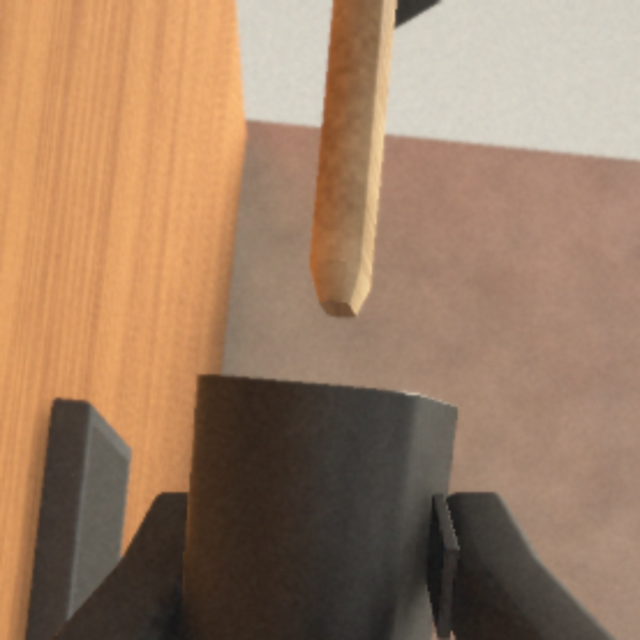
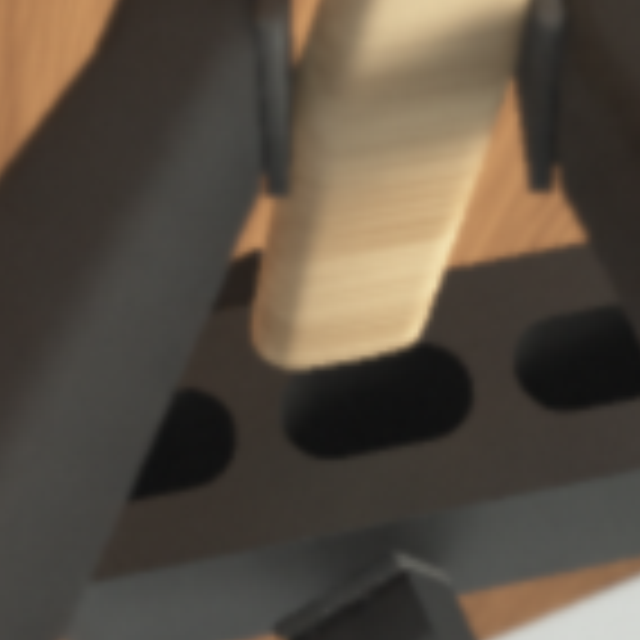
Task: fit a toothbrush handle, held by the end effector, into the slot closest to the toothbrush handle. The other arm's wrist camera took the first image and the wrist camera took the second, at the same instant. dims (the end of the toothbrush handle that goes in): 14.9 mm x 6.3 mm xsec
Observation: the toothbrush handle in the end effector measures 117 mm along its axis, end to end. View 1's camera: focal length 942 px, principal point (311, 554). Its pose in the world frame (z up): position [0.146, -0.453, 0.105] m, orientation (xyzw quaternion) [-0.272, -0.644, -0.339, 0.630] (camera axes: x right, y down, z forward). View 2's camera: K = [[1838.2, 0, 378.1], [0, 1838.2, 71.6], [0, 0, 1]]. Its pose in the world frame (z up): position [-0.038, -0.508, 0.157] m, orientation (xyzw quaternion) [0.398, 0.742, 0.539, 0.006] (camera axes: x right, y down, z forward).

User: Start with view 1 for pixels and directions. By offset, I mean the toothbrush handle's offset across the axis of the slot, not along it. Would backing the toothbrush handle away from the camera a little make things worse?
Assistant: No
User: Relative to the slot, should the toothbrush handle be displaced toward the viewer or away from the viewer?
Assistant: Away from the viewer
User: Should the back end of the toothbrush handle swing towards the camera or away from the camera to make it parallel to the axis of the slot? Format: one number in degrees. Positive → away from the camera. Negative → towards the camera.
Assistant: -7
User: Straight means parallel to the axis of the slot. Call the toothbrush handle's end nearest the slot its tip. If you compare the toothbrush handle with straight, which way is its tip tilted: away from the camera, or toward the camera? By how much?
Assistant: Toward the camera, 7 degrees
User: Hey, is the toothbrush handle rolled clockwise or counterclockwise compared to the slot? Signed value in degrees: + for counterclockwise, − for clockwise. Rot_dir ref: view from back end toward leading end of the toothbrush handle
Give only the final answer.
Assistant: 2
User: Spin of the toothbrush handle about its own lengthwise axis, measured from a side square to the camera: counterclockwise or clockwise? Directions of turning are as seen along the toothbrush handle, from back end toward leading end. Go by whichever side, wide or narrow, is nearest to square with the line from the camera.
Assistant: clockwise
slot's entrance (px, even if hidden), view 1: (357, 394)
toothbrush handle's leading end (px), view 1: (337, 309)
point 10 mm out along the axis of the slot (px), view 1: (364, 314)
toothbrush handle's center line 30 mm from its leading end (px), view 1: (360, 64)
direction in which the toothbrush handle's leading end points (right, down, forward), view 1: [-0.09, 1.00, 0.03]
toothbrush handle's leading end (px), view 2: (332, 341)
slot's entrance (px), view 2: (376, 400)
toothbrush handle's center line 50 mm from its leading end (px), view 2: (414, 36)
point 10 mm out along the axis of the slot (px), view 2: (378, 363)
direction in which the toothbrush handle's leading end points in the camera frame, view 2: [-0.12, 0.51, 0.85]
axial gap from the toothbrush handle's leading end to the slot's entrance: 10 mm
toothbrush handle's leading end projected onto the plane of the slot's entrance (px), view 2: (333, 378)
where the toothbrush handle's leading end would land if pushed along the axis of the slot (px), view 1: (330, 391)
